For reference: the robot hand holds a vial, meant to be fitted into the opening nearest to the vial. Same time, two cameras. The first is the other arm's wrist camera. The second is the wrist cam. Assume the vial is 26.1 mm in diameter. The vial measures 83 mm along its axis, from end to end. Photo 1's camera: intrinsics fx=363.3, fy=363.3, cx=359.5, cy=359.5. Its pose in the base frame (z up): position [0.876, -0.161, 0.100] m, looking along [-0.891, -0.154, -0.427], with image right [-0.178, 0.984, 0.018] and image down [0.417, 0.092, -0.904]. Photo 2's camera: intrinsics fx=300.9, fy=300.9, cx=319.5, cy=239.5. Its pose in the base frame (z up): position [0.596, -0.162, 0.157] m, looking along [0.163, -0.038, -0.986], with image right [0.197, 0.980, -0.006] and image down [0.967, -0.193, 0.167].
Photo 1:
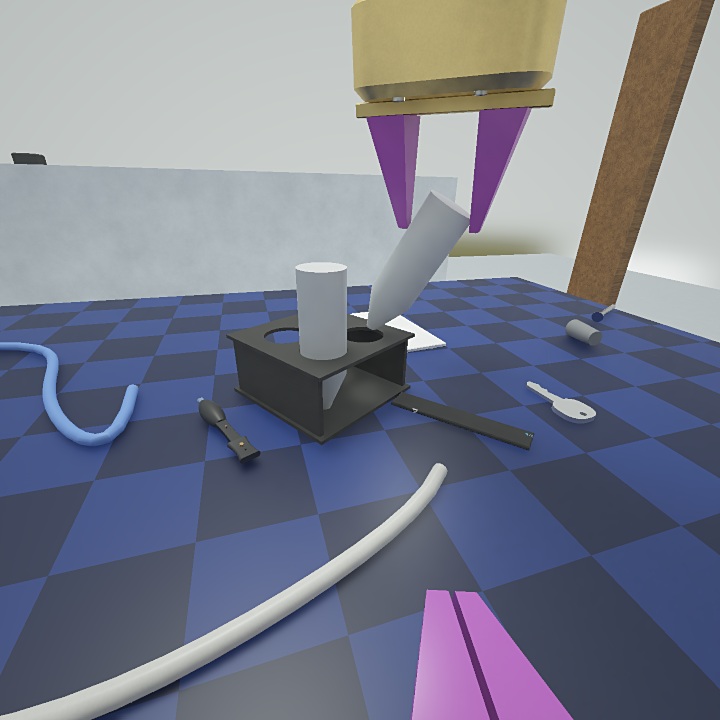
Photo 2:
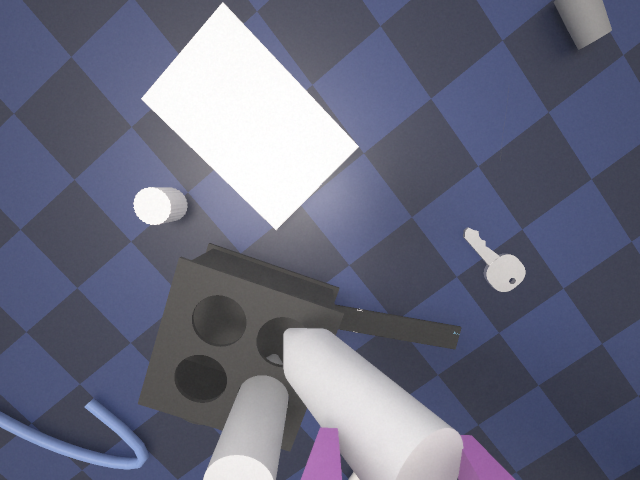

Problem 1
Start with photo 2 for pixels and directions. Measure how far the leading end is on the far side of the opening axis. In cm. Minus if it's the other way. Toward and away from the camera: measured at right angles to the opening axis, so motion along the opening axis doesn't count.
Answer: -0.7

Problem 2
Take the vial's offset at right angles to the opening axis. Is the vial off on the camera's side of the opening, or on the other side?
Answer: the camera's side

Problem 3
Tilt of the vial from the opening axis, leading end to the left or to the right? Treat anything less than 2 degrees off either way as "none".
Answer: Left

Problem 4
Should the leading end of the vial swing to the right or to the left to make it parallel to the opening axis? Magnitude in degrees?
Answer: Right, 29 degrees

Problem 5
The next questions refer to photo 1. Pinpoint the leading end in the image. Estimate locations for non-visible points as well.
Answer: (371, 326)

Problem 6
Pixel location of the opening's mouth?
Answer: (362, 334)

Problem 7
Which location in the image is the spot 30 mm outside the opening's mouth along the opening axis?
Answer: (363, 286)

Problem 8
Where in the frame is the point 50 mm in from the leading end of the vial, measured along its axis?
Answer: (415, 260)

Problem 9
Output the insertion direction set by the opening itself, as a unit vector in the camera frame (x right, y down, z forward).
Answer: [-0.02, 0.90, 0.43]

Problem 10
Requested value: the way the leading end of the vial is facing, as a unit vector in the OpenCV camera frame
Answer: [-0.48, 0.69, 0.54]

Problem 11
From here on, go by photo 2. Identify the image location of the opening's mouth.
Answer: (283, 342)

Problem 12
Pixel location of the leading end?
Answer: (289, 334)

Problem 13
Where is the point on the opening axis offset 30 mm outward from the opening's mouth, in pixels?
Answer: (273, 380)

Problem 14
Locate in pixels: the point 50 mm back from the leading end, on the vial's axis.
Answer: (349, 396)

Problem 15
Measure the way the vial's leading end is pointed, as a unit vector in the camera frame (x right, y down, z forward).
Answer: [-0.50, -0.15, 0.85]

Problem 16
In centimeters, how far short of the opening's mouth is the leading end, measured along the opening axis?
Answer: 0.4 cm

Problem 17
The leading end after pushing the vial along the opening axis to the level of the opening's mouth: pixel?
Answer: (290, 331)

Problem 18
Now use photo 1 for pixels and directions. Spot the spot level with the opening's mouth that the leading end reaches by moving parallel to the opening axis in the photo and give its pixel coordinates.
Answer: (371, 332)

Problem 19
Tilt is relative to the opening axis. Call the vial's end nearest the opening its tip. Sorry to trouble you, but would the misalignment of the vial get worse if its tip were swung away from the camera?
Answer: Yes

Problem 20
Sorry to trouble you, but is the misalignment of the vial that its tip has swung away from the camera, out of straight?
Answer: Yes
